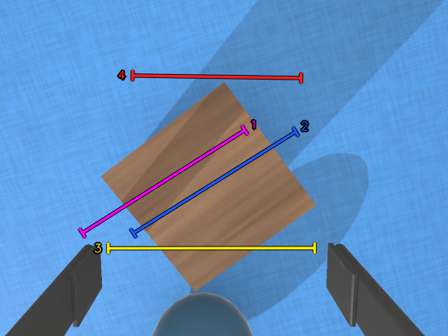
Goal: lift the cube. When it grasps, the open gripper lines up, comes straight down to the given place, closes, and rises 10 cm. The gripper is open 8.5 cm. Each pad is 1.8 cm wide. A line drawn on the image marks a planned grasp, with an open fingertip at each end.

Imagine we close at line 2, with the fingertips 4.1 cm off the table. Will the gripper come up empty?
No
